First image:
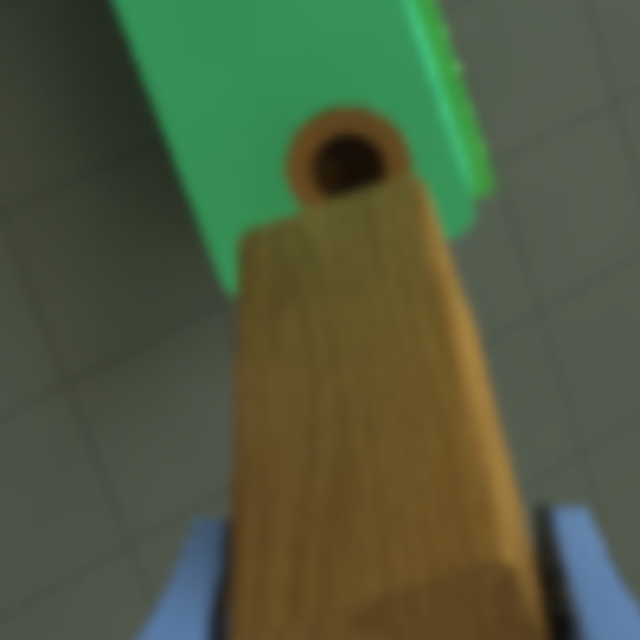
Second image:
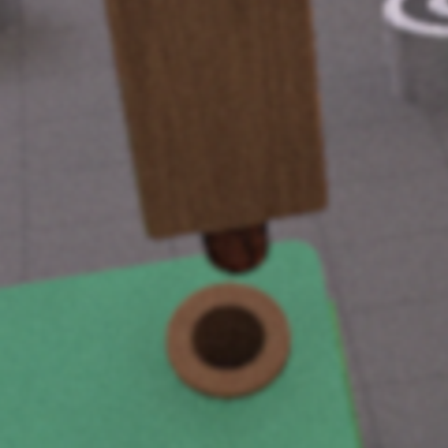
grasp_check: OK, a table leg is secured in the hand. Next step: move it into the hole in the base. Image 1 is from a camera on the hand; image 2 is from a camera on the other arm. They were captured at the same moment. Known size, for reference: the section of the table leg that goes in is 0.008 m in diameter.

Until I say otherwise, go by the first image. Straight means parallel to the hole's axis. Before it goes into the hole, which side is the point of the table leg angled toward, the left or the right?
It's angled toward the left.
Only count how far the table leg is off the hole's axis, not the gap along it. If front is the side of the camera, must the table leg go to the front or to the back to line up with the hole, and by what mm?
To the front, 2.0 mm.
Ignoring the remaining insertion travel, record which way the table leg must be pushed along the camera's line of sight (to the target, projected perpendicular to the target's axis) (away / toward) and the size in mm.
Toward, 2.0 mm
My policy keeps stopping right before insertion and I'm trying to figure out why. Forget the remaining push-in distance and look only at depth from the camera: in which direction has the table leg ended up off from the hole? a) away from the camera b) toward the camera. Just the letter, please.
a
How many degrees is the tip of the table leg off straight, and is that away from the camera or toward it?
2°, away from the camera
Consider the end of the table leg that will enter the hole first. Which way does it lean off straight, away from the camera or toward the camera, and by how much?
Away from the camera, 2°
